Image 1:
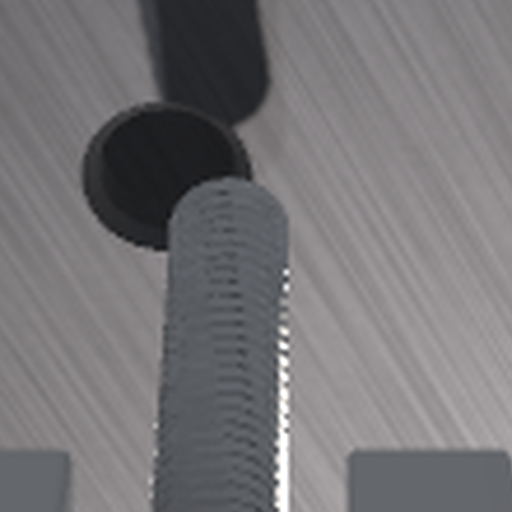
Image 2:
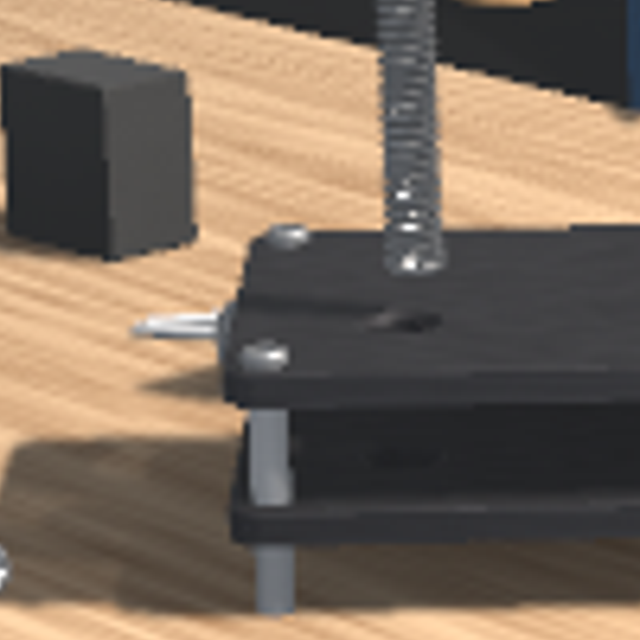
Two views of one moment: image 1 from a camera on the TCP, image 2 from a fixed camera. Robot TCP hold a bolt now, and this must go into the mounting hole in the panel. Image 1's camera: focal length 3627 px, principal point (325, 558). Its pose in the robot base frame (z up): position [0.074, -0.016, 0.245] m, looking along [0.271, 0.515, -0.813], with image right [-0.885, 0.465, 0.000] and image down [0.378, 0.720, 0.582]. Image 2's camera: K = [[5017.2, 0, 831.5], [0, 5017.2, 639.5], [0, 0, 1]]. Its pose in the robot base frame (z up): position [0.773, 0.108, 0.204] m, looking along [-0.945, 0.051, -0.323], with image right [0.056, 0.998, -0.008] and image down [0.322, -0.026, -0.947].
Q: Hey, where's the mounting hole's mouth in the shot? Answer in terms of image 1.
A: (167, 177)
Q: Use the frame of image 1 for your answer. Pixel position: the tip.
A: (230, 227)
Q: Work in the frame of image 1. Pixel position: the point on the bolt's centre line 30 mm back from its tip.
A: (219, 486)
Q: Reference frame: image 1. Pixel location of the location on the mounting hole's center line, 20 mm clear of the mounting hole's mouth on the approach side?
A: (155, 336)
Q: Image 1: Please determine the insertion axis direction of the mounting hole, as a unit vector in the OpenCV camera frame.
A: [0.00, -0.58, 0.81]
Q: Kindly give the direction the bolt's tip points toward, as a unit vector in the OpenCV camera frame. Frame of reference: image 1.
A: [0.00, -0.58, 0.81]
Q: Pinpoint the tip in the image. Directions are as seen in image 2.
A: (414, 266)
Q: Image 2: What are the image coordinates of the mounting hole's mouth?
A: (399, 322)
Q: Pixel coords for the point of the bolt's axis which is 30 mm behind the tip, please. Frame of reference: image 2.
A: (406, 40)
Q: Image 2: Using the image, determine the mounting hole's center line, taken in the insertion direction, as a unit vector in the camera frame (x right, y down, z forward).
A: [0.01, 0.95, 0.32]
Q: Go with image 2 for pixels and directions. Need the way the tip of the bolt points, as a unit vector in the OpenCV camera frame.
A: [0.01, 0.95, 0.32]
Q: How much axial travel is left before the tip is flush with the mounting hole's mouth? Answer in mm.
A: 6.4 mm
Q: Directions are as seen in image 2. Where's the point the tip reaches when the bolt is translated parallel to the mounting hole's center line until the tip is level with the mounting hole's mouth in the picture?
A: (416, 314)
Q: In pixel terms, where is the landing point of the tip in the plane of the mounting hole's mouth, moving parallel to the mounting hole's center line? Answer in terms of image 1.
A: (232, 178)
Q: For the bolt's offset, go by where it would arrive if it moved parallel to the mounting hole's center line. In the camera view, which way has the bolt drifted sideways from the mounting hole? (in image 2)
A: To the right
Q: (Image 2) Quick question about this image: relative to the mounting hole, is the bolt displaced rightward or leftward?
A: It's displaced rightward.
